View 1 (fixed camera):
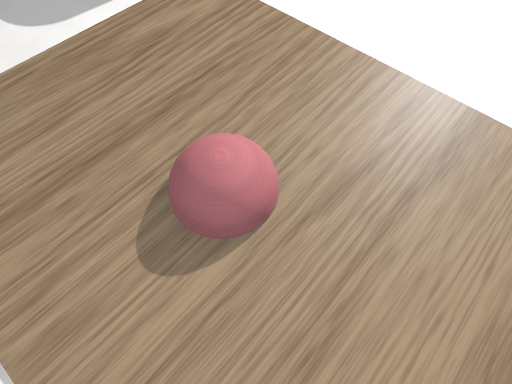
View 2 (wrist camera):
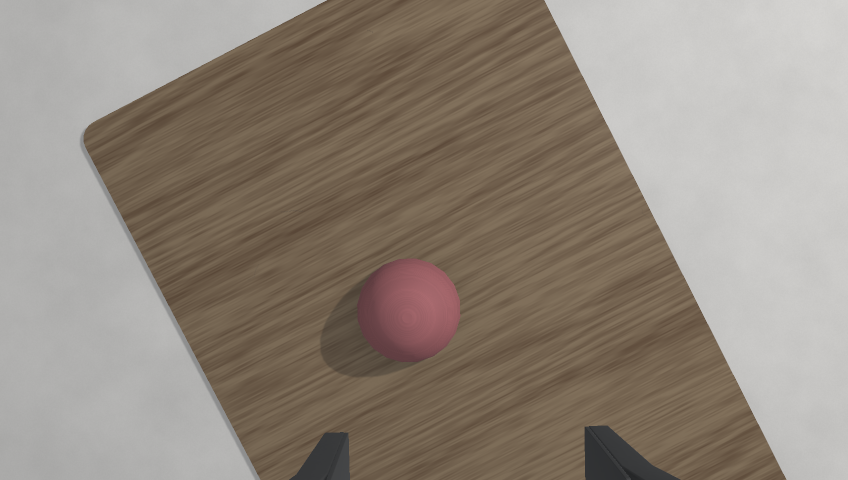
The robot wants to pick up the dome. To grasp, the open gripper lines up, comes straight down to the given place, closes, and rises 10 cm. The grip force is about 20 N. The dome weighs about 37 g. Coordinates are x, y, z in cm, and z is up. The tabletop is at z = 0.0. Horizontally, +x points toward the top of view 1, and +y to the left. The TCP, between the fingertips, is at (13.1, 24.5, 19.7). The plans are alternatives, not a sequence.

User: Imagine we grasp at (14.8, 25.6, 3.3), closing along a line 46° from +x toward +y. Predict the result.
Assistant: The fingers miss it, and close on air.

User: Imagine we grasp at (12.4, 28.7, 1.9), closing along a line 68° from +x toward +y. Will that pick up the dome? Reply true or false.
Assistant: false

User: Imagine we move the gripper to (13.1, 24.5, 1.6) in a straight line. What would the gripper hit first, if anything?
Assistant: The dome
